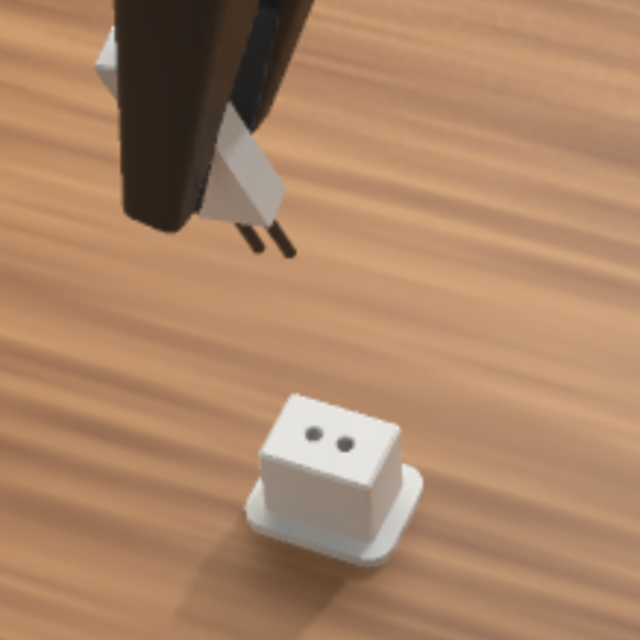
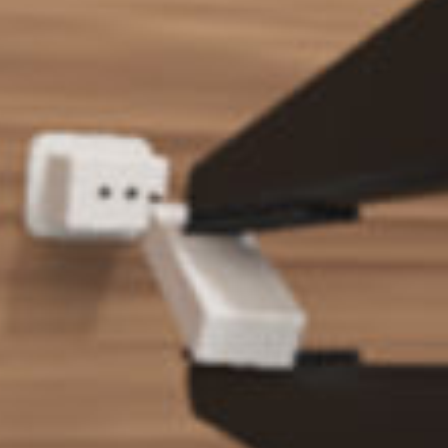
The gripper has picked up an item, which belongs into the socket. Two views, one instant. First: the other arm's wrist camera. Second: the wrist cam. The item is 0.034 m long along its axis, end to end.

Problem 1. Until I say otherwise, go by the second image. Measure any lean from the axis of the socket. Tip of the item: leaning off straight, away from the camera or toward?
Away

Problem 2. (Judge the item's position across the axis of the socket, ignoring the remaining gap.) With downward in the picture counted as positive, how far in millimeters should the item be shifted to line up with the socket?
+0.7 mm

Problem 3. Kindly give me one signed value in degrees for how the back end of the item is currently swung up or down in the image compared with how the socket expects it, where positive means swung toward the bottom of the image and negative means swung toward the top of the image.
+16°

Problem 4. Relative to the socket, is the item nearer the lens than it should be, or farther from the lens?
Nearer
